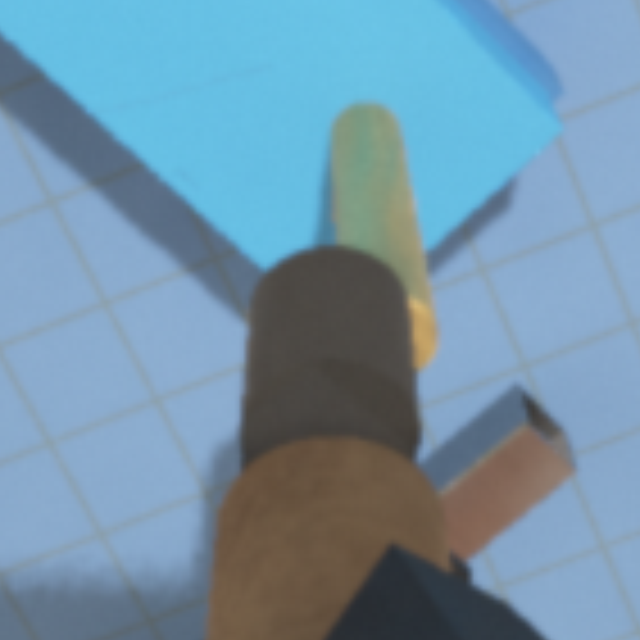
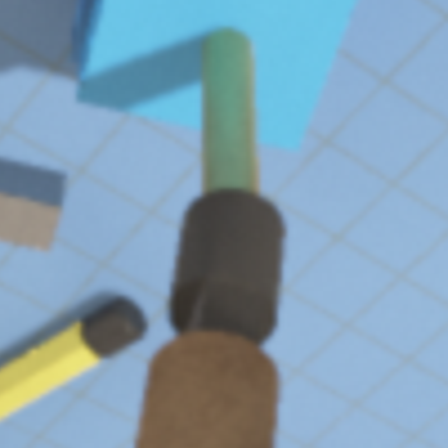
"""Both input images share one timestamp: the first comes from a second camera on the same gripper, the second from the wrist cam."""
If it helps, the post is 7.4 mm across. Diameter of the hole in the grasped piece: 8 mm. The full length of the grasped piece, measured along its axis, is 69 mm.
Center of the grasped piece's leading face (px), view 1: (329, 313)
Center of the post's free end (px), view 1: (391, 341)
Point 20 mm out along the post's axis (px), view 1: (409, 487)
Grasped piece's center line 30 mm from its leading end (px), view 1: (331, 595)
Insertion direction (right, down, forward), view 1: [-0.07, -0.32, 0.95]
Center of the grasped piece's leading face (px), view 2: (233, 226)
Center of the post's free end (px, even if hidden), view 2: (231, 259)
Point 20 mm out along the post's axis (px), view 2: (234, 377)
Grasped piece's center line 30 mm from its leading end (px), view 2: (208, 418)
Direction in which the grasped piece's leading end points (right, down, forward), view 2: [0.11, -0.71, 0.70]
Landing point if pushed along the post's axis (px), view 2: (233, 222)
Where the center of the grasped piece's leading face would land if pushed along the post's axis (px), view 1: (329, 308)

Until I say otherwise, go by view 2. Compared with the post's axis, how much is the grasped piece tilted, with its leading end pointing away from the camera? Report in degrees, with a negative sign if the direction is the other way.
-2

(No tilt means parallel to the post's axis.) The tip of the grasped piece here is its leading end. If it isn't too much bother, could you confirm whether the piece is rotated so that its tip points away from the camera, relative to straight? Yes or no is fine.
No

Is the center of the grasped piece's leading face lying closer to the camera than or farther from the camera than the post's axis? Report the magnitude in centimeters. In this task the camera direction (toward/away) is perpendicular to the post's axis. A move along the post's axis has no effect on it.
Closer, 0.55 cm

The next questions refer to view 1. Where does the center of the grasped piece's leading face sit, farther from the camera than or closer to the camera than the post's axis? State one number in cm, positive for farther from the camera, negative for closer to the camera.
-0.33

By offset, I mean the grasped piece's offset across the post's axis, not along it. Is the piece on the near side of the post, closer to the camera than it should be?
Yes
